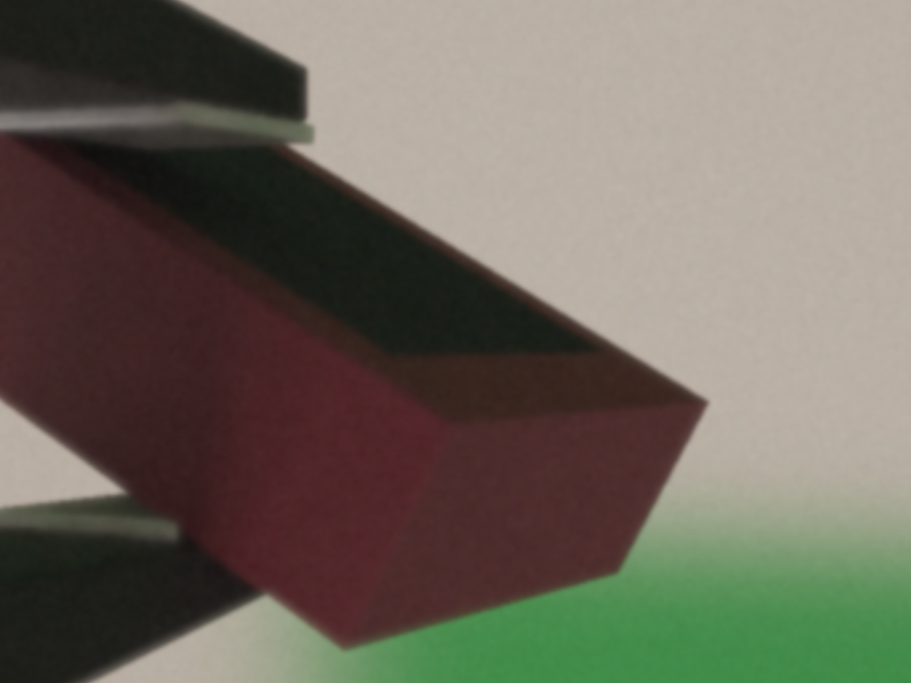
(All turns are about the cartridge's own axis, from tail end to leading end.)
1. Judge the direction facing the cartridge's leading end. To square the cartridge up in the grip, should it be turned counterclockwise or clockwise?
Clockwise
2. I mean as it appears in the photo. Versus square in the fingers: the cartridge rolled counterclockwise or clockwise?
Clockwise
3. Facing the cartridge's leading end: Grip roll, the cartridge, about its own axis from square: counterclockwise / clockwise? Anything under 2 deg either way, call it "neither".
Counterclockwise
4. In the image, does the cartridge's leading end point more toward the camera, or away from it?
Away
